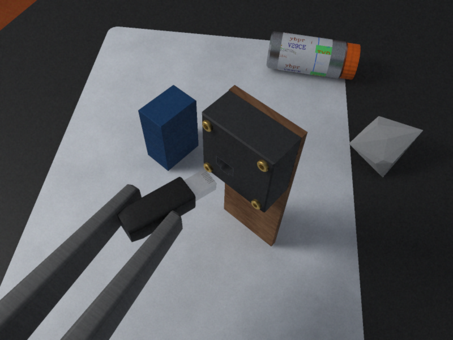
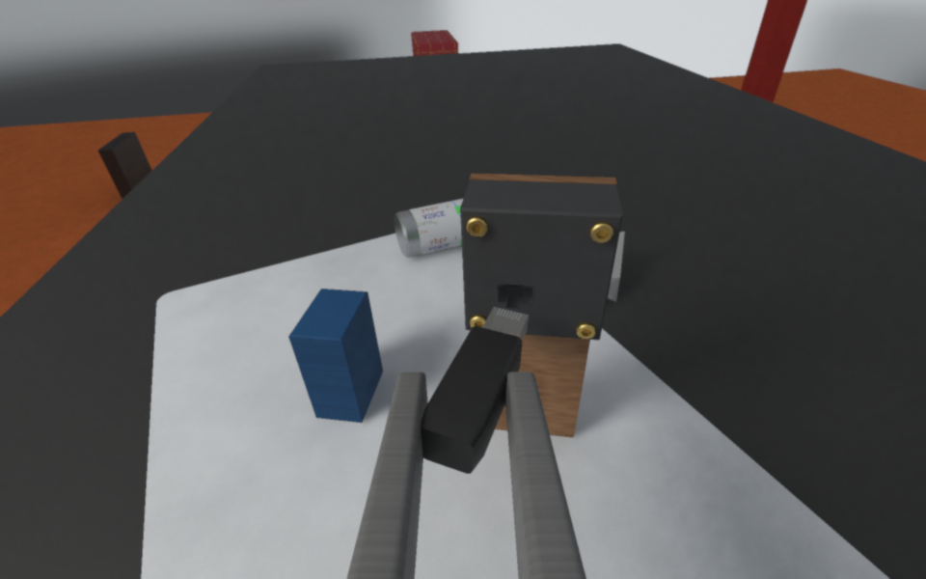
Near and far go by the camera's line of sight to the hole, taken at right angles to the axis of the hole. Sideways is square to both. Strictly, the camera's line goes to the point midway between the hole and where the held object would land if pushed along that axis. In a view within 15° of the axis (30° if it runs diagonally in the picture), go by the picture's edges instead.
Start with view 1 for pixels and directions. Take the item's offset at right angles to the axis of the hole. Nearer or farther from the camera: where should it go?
nearer
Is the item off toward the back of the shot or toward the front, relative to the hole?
Toward the back
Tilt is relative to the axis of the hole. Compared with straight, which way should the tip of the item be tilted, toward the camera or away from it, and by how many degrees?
Away from the camera, 4°
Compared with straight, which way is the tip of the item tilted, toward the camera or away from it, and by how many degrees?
Toward the camera, 4°
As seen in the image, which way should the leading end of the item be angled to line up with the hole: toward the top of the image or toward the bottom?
top
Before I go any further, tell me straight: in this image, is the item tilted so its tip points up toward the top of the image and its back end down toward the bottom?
No
